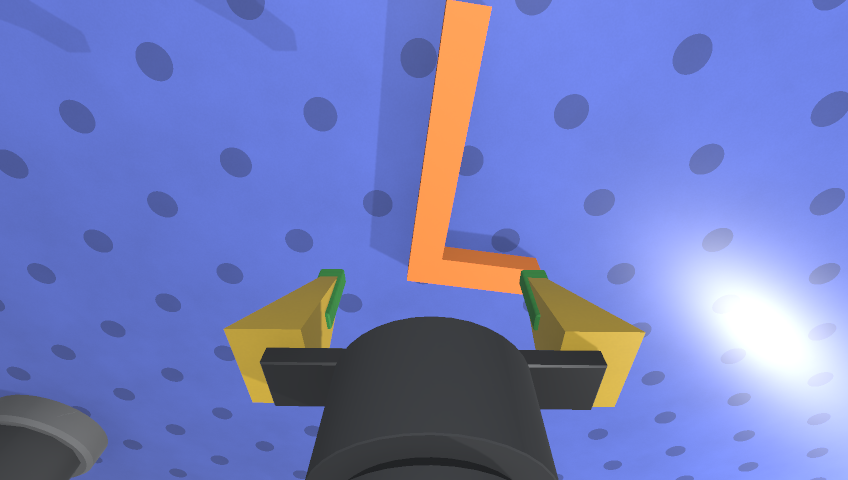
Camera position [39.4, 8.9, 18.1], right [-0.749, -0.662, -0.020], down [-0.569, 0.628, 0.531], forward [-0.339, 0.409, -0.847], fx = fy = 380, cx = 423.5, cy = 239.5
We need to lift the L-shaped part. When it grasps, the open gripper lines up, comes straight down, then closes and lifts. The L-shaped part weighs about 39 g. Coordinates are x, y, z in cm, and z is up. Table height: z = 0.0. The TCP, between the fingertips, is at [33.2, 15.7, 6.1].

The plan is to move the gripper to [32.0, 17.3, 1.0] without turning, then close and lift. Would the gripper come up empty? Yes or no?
No

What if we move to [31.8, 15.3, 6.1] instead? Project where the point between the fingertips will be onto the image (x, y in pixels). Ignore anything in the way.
[465, 289]

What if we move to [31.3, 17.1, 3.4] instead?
[442, 280]

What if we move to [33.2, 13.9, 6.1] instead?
[463, 248]

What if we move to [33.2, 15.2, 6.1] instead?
[441, 267]

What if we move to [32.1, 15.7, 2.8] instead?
[448, 245]

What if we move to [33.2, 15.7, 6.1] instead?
[431, 276]

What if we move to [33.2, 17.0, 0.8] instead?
[415, 229]

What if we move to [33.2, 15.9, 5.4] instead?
[428, 269]
